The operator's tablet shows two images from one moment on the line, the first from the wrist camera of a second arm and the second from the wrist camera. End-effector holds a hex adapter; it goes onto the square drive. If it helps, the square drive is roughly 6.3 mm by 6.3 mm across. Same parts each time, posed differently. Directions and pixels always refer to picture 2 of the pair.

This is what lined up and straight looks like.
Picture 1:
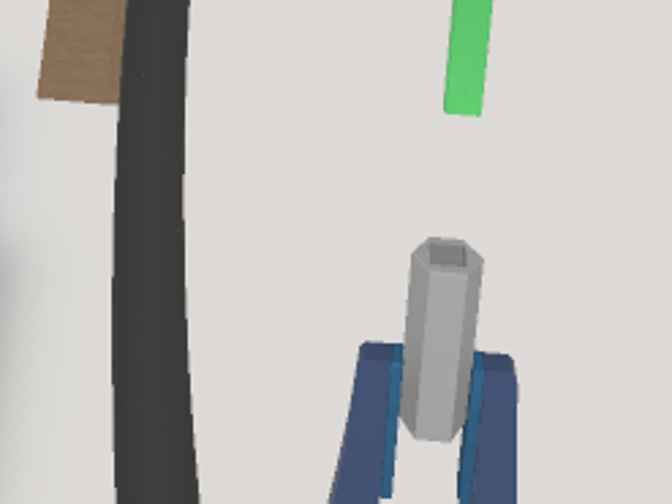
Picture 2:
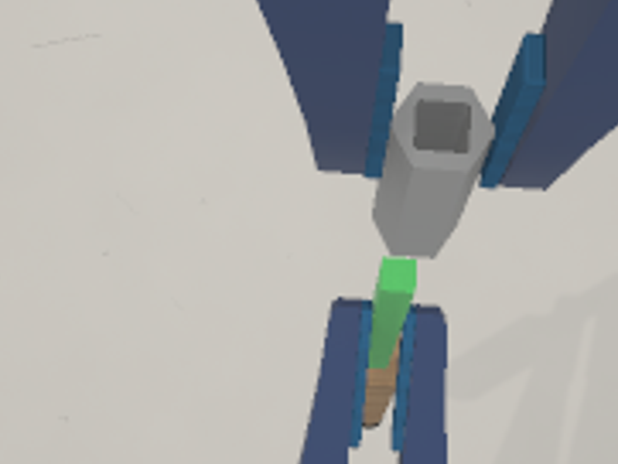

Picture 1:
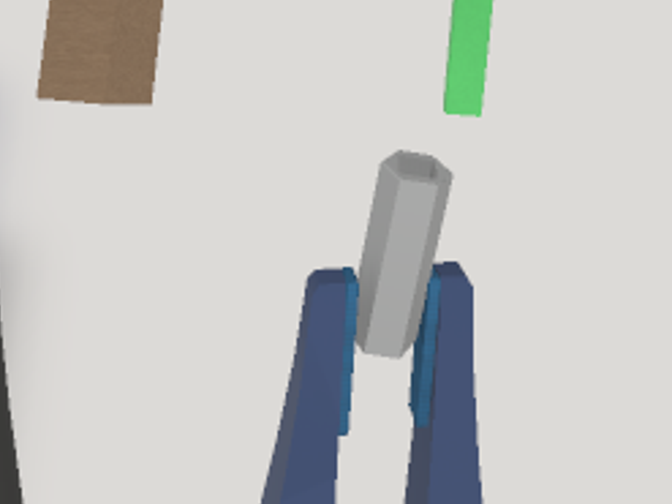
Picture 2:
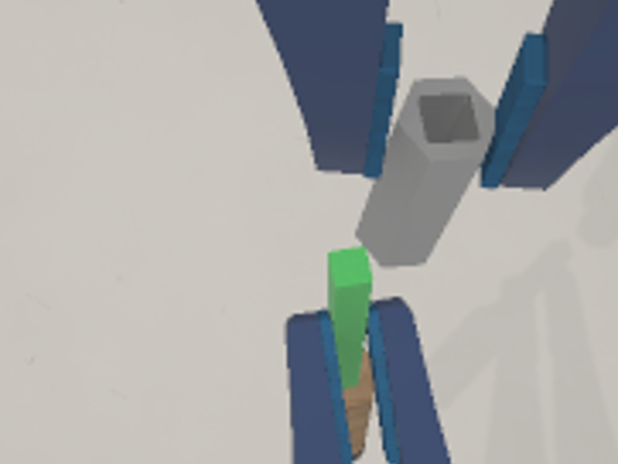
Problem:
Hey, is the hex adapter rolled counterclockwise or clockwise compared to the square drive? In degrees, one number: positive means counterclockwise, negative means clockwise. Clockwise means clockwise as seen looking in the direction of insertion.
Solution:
-3

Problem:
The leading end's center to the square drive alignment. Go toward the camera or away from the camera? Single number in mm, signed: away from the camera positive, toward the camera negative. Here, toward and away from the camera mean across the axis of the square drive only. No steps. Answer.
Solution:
-2

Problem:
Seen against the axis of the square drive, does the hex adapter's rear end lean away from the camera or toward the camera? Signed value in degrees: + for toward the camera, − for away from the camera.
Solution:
-2

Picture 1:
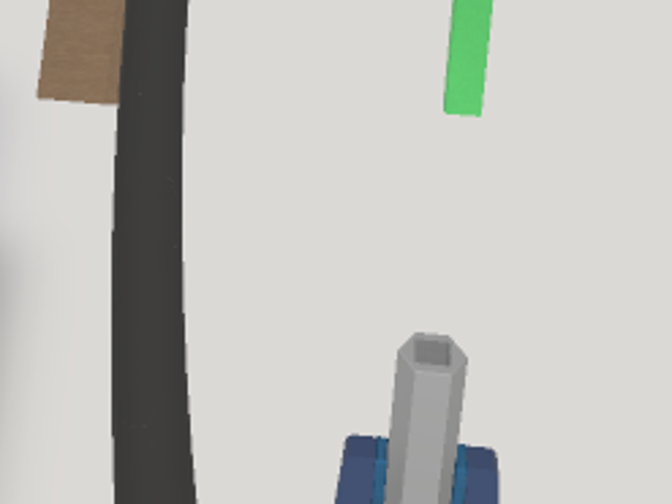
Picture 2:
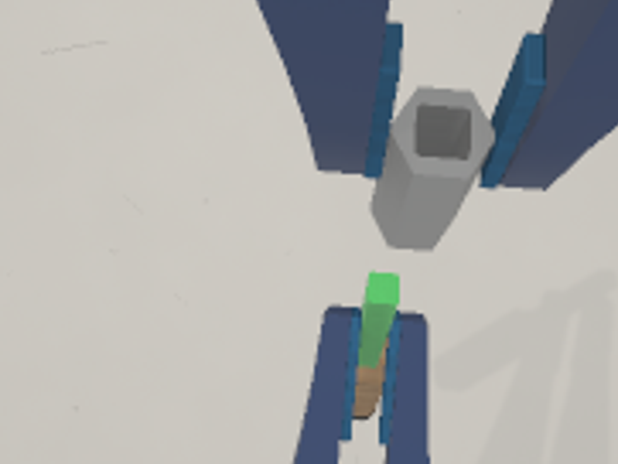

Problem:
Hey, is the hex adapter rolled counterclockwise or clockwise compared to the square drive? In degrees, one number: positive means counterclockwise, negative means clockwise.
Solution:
0

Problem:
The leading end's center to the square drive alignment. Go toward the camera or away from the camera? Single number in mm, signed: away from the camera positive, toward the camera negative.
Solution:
1

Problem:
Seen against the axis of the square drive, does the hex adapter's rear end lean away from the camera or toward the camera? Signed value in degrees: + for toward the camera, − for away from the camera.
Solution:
2
